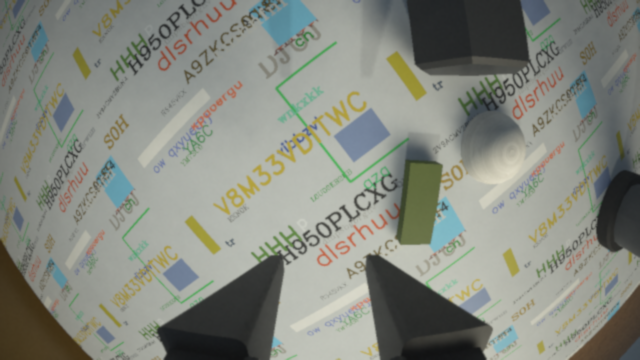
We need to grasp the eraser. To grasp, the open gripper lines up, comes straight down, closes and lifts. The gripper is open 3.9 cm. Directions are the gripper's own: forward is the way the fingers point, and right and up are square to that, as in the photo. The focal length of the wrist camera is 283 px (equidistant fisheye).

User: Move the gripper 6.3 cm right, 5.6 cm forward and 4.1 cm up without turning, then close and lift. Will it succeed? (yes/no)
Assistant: yes

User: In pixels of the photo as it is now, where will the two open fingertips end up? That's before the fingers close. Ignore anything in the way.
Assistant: (392, 157) and (448, 158)
